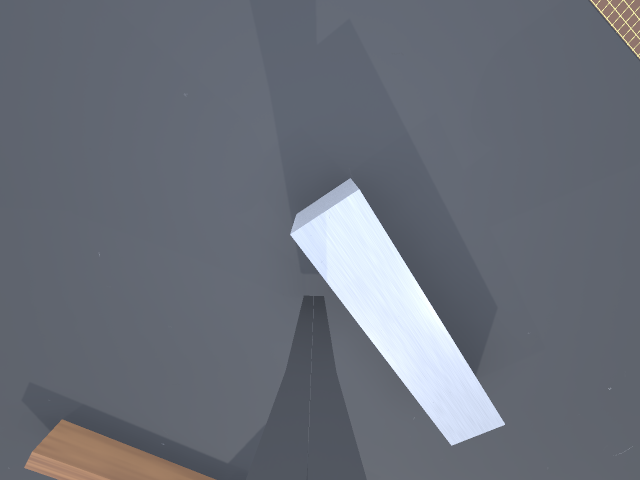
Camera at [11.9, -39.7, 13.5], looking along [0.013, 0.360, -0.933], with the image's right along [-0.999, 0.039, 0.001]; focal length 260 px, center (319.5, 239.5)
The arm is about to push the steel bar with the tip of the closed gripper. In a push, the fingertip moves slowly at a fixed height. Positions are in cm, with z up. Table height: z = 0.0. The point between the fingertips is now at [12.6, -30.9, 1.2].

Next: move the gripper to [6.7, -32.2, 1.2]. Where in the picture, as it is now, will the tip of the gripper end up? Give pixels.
[420, 283]

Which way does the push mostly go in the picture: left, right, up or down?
right

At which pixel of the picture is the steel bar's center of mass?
[405, 324]

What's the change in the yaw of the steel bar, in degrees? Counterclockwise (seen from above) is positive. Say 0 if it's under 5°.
-28
